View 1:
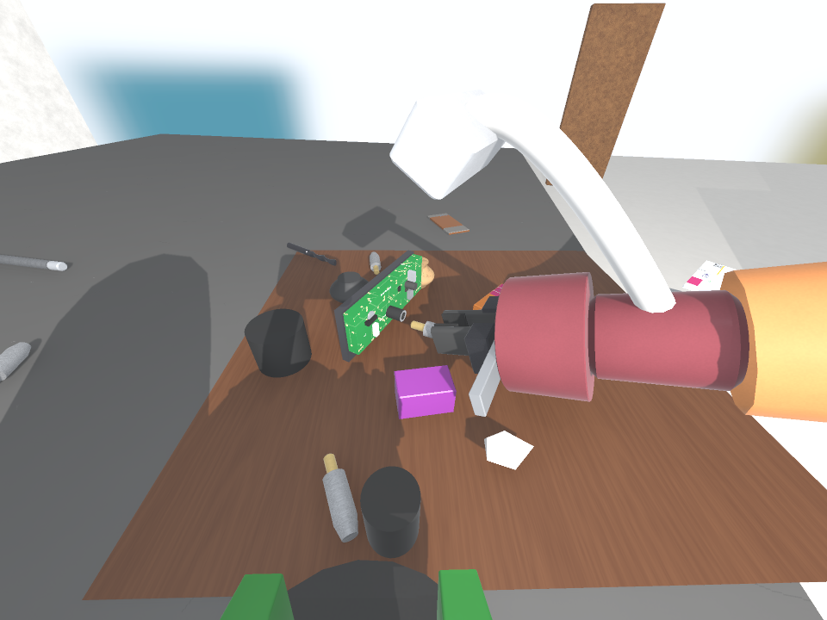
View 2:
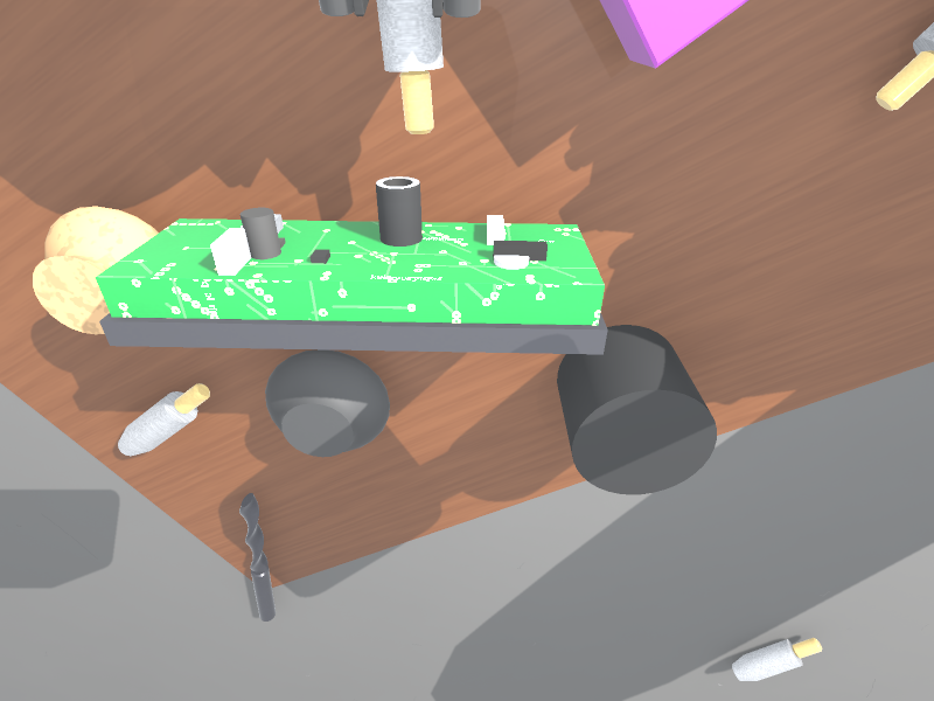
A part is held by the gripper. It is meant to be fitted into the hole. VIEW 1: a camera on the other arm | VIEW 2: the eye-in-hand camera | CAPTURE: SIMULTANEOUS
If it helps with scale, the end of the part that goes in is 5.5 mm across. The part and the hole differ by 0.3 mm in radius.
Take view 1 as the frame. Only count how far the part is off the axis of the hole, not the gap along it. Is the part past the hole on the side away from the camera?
No
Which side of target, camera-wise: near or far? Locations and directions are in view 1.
Near.
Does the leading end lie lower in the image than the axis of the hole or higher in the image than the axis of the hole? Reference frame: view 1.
lower
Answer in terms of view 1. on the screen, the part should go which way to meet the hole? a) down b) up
b
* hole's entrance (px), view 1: [403, 316]
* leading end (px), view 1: [411, 324]
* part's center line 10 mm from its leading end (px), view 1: [424, 327]
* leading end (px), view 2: [420, 132]
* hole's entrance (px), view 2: [397, 182]
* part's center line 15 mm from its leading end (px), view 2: [412, 43]
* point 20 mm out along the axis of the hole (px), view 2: [390, 71]
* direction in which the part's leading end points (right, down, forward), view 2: [0.05, 0.83, 0.55]
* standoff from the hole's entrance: 9.6 mm
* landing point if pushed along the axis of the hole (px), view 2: [422, 182]
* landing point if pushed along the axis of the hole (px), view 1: [399, 319]
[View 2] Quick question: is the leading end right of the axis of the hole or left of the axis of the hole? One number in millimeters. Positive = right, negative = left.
4.9
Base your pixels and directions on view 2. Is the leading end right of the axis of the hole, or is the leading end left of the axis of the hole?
right
